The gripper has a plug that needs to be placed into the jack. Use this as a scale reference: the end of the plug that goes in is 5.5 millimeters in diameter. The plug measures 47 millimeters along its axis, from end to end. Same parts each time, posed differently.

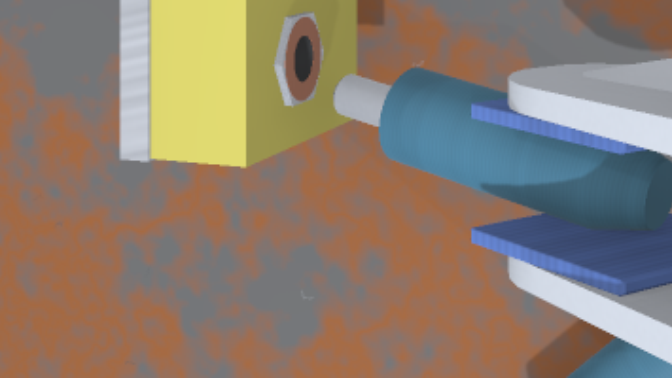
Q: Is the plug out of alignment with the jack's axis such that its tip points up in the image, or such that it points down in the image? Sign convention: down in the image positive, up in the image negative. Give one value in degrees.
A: -11

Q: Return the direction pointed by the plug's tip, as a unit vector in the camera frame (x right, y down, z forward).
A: [-0.79, -0.15, 0.59]

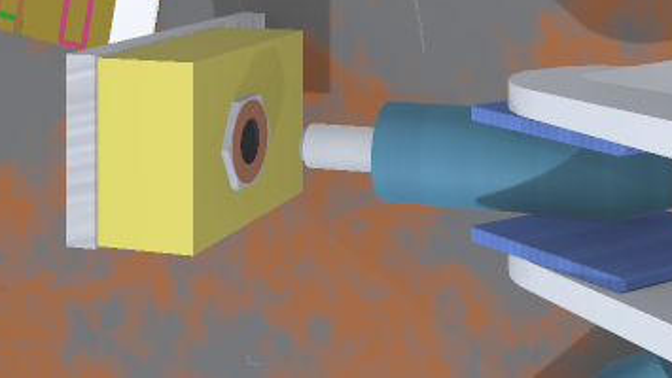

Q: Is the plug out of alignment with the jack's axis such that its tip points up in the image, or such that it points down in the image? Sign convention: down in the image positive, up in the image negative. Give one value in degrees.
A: 0

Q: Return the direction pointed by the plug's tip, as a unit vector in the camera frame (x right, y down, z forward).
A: [-0.95, 0.00, 0.32]

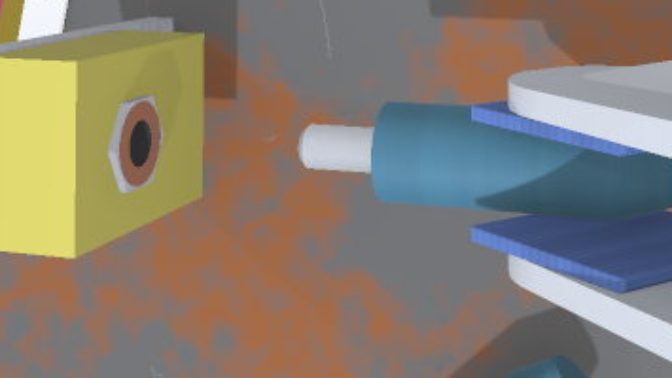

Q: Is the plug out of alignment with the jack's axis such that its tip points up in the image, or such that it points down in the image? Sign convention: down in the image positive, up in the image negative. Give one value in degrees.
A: 0

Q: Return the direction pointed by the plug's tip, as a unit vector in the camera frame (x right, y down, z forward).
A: [-0.95, 0.00, 0.31]

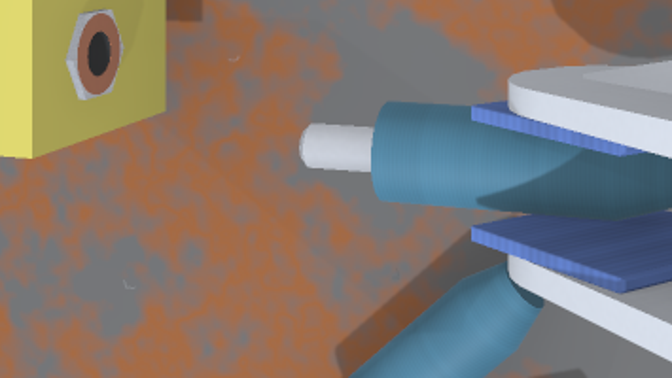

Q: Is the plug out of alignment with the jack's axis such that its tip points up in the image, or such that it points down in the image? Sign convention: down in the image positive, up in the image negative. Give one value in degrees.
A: 0

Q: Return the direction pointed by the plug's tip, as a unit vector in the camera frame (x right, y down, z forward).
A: [-0.95, 0.00, 0.32]

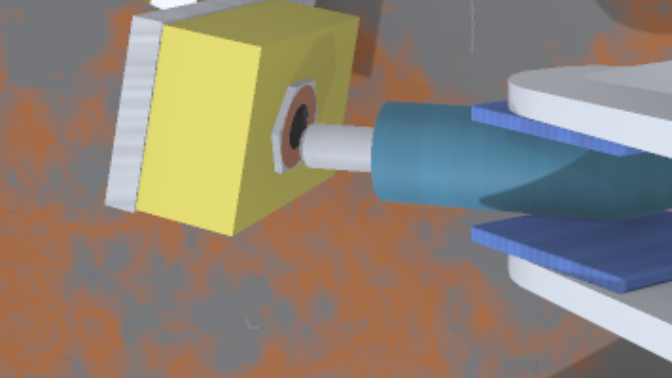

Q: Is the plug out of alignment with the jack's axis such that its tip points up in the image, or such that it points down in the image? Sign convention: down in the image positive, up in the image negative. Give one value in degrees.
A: 9

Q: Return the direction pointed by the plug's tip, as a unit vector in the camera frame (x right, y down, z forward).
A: [-0.95, 0.00, 0.32]

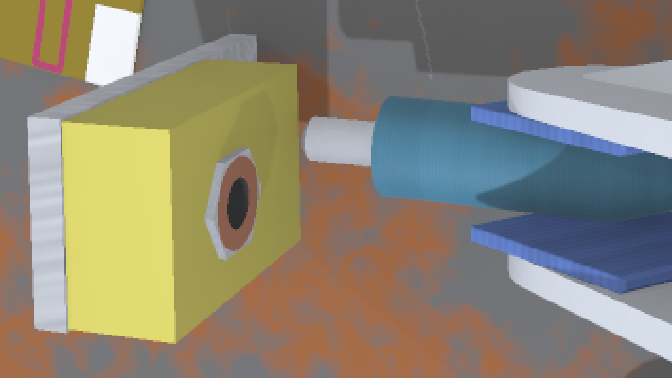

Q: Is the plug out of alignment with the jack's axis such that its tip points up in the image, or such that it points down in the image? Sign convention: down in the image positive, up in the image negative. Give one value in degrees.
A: -1

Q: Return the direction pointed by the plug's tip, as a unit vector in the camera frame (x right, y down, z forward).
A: [-0.94, -0.02, 0.35]

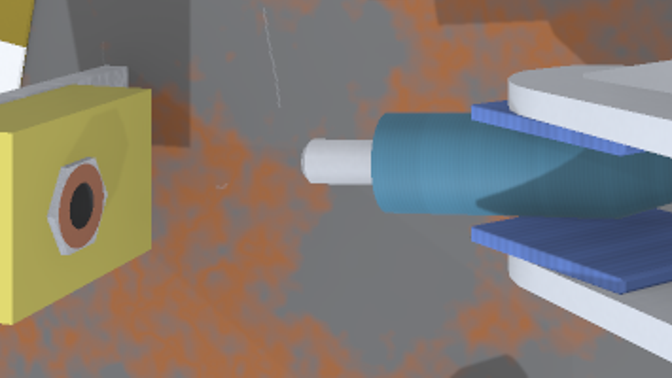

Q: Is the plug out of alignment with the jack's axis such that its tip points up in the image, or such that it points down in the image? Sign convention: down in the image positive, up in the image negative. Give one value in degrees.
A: 3

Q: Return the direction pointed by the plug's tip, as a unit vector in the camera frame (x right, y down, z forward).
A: [-0.94, 0.06, 0.34]

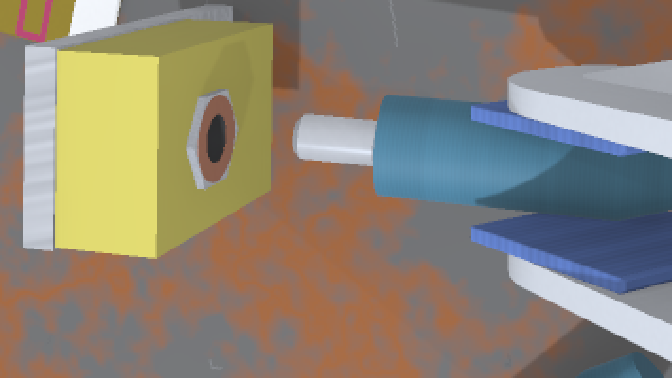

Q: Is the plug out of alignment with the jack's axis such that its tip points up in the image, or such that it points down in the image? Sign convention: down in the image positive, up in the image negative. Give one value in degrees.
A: -1

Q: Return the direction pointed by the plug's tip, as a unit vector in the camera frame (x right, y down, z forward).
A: [-0.98, -0.06, 0.20]
